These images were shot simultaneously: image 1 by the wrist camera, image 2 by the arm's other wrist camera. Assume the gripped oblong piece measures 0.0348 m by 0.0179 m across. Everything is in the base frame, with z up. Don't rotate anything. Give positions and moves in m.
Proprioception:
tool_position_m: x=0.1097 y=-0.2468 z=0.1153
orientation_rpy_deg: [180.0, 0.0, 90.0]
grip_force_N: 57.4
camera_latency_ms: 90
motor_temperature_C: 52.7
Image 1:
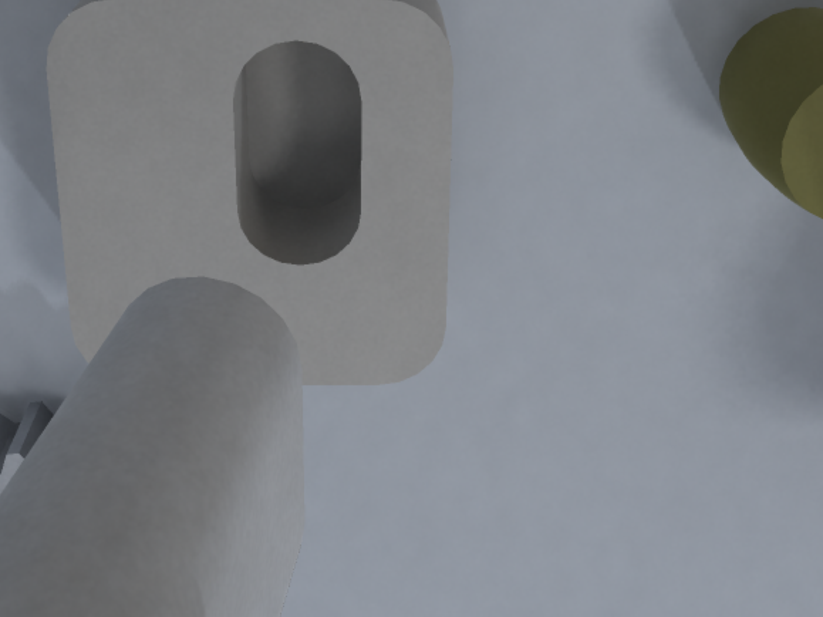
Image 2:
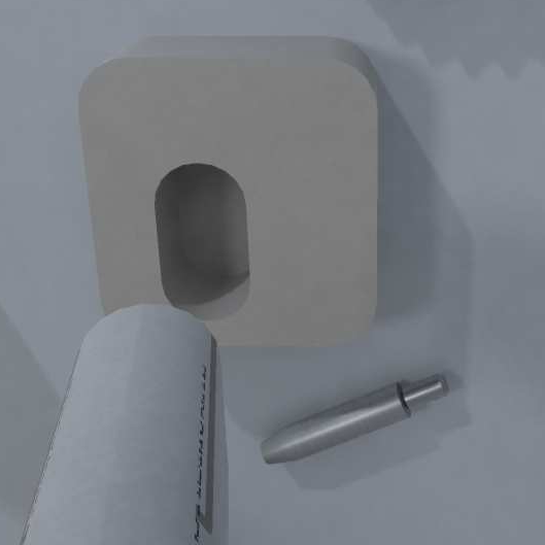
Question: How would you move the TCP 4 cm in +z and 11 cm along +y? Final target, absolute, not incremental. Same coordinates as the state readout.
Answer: x=0.1097 y=-0.1368 z=0.1553

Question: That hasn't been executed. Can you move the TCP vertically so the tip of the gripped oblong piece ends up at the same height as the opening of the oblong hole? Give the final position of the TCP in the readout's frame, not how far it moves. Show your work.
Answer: Now at x=0.1097 y=-0.2468 z=0.1153
Move by x=0.0000 y=0.0000 z=-0.0588
x: 0.1097 + 0.0000 = 0.1097
y: -0.2468 + 0.0000 = -0.2468
z: 0.1153 - 0.0588 = 0.0565
So: x=0.1097 y=-0.2468 z=0.0565
